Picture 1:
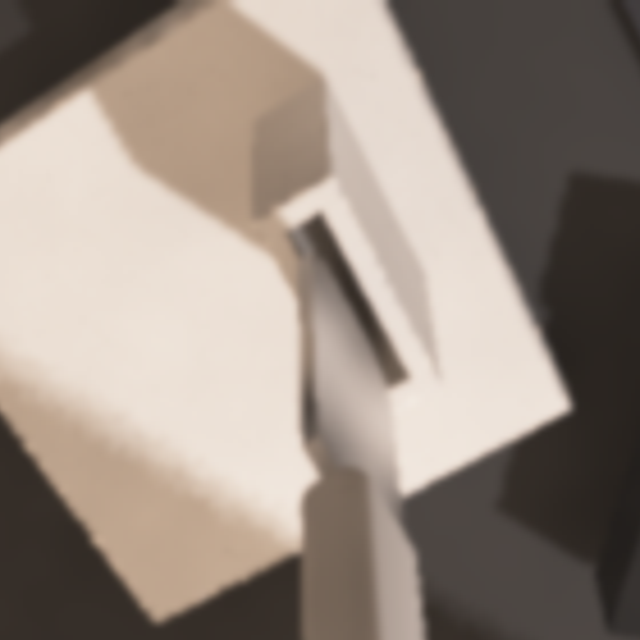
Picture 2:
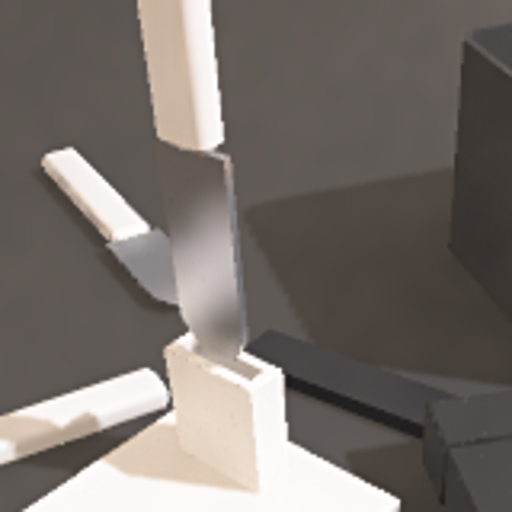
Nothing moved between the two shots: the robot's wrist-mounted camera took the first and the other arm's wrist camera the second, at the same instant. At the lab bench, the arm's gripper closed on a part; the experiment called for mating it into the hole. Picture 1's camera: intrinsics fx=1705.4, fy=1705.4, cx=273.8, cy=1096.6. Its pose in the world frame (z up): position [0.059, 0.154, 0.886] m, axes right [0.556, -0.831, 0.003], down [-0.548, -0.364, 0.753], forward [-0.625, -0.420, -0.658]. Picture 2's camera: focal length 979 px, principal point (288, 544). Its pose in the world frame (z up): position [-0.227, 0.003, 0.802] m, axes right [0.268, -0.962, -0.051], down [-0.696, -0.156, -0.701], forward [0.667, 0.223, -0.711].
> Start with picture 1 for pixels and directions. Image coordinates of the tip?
(344, 306)

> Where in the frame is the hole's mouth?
(350, 307)

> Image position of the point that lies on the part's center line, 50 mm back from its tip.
(356, 497)

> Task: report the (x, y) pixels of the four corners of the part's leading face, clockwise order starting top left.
(318, 266), (325, 262), (370, 344), (363, 348)

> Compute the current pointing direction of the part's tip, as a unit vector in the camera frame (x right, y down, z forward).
[0.00, -0.75, 0.66]

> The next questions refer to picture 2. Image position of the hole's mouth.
(221, 358)

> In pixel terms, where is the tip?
(217, 352)

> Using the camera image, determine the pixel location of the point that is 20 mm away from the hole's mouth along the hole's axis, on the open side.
(213, 292)

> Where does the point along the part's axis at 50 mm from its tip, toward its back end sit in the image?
(194, 170)

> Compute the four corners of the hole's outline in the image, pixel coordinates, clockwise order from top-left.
(180, 346), (194, 336), (265, 370), (250, 381)

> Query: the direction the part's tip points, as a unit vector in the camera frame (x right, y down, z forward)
[0.05, 0.70, 0.71]

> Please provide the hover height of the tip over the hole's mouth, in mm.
1.5 mm

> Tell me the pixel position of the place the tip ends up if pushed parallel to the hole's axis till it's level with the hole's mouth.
(217, 357)

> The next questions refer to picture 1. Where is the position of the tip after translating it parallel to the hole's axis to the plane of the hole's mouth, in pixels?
(344, 301)

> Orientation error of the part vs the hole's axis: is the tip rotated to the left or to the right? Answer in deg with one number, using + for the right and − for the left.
0
